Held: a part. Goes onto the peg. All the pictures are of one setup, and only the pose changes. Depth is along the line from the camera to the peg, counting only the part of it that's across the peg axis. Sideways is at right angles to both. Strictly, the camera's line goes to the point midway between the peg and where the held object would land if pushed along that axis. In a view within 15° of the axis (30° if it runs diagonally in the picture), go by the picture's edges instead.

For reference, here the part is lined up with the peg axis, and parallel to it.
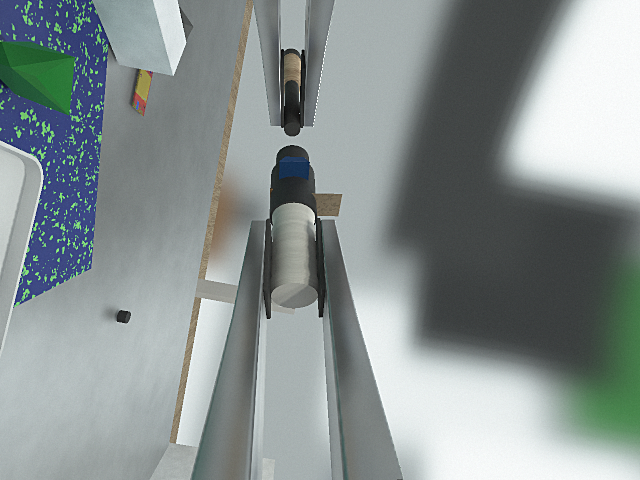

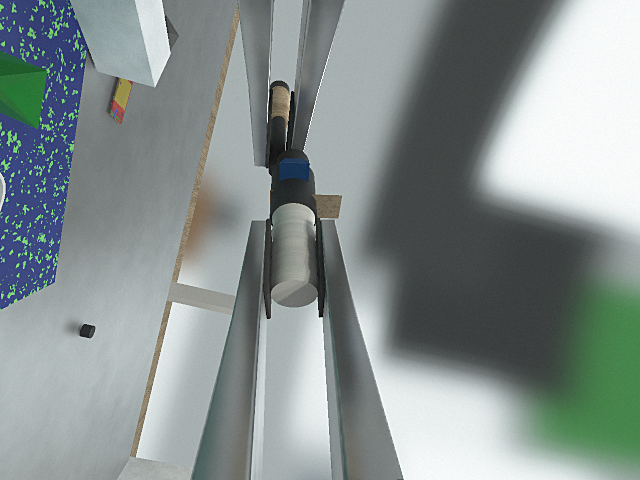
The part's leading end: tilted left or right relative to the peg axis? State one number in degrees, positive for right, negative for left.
0
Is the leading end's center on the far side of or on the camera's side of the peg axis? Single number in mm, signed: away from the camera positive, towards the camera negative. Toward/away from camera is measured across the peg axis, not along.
-5.3

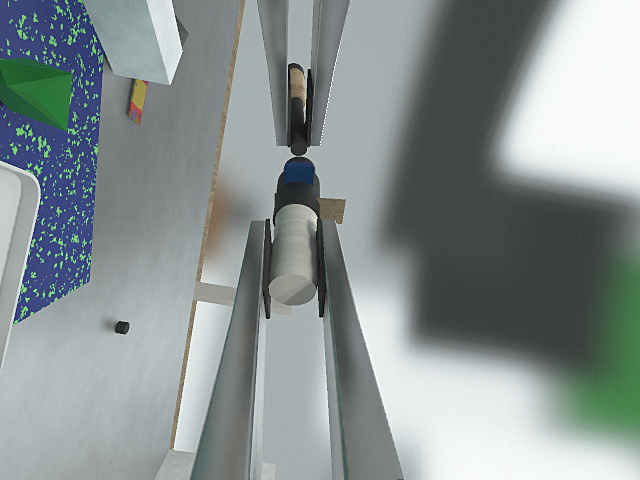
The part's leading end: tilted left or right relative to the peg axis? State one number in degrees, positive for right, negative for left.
4
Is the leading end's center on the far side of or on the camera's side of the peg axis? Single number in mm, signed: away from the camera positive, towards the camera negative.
2.0

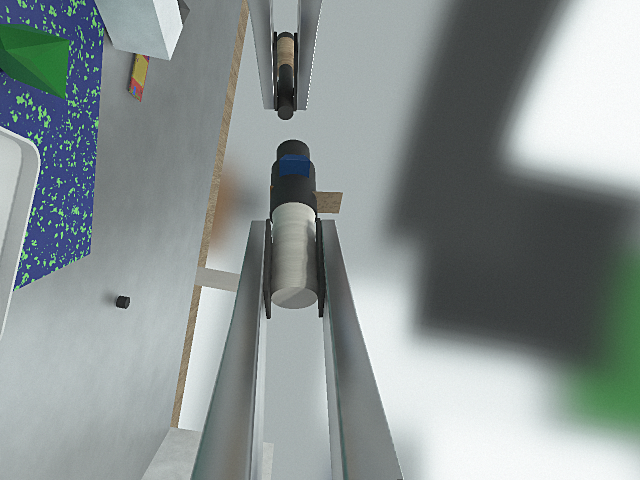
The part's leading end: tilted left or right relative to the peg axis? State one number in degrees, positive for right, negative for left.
0
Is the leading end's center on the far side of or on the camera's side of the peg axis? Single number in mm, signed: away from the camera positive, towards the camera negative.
0.2

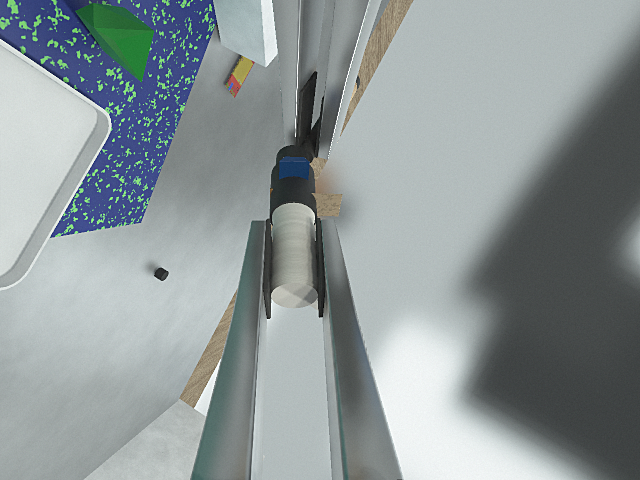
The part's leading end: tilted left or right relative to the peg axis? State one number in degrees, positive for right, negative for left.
-20
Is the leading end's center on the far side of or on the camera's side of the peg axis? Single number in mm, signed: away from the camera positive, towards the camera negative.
2.3

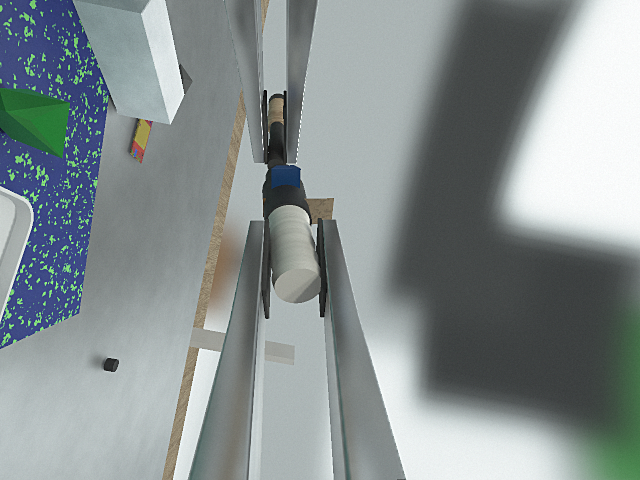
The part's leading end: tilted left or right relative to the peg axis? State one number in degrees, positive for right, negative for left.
-5
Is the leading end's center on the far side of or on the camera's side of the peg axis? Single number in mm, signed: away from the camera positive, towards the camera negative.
-1.5

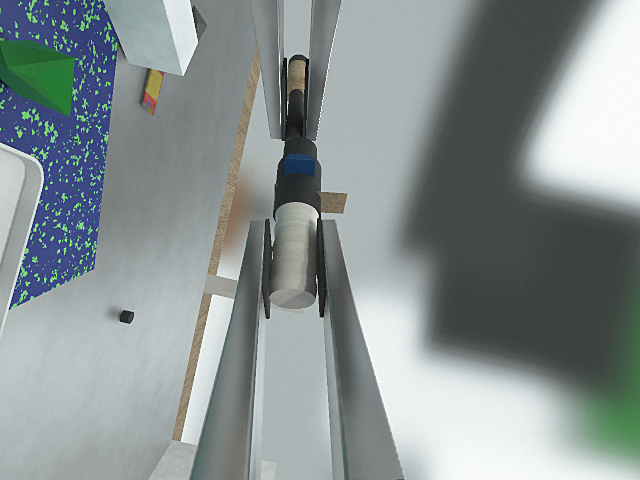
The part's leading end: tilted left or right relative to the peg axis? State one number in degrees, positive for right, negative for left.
0
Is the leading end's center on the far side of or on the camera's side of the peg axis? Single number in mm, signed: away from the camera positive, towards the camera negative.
-1.3

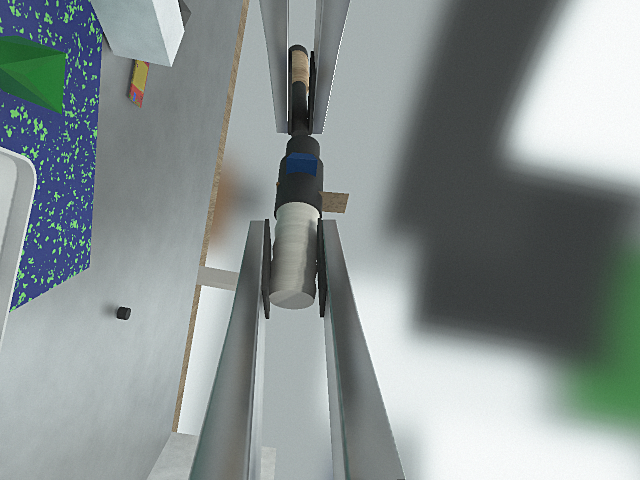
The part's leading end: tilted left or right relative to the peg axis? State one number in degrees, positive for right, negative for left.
5
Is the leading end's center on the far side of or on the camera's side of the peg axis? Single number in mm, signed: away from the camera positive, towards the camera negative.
-0.9
